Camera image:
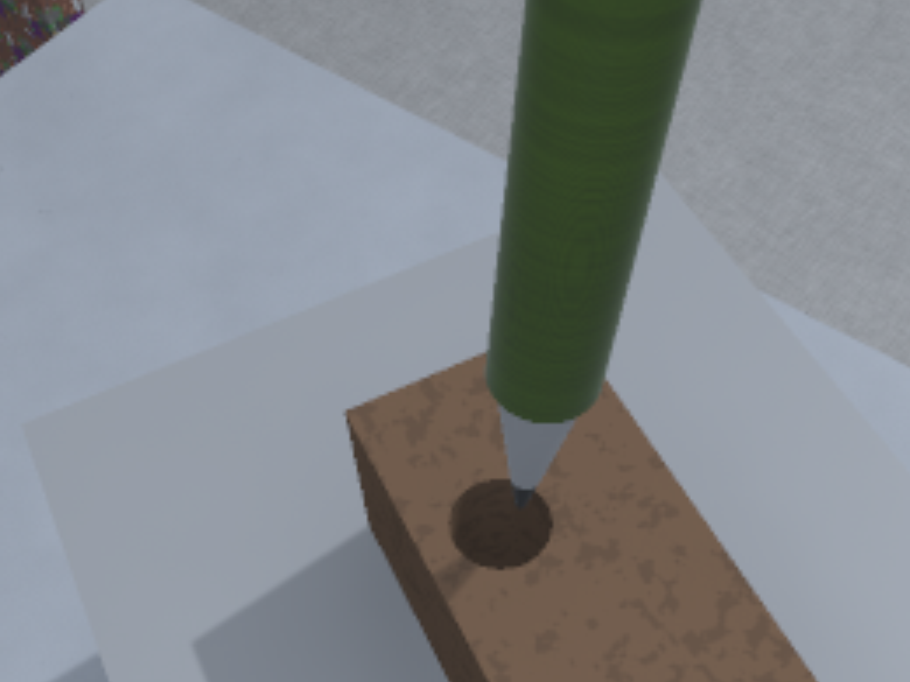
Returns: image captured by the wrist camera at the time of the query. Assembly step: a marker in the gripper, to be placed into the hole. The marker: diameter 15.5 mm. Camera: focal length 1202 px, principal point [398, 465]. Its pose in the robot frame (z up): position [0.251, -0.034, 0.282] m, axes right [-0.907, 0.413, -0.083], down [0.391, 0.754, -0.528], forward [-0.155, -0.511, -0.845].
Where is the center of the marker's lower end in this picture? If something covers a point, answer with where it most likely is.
[520, 504]

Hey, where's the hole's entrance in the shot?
[500, 523]

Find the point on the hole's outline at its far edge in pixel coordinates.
[500, 479]

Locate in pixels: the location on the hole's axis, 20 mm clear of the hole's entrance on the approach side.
[498, 457]

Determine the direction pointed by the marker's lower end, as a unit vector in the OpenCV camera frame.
[0.00, 0.51, 0.86]

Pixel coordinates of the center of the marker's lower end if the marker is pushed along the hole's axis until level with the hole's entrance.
[520, 524]

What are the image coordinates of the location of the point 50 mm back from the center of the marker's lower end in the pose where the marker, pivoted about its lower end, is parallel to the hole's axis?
[521, 299]

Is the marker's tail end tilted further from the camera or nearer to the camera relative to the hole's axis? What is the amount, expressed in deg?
Nearer, 1.1°

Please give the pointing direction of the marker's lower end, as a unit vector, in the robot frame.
[0.07, -0.06, -1.00]

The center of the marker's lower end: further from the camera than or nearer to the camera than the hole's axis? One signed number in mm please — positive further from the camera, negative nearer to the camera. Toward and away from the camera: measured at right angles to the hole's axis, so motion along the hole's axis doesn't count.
0

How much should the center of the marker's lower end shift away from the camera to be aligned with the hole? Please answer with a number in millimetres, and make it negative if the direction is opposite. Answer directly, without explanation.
0

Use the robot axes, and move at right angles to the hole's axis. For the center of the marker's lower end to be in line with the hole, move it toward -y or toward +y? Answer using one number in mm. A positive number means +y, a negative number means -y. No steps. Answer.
-2

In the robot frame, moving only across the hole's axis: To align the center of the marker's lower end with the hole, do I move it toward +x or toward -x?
+x

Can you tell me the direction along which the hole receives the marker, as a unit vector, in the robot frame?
[0.00, 0.00, -1.00]

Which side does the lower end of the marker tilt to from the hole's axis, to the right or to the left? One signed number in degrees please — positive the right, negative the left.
-4.8

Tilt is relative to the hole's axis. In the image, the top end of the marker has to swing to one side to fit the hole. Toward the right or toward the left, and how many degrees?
Toward the left, 4.8°

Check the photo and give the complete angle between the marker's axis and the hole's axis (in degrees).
5.0°
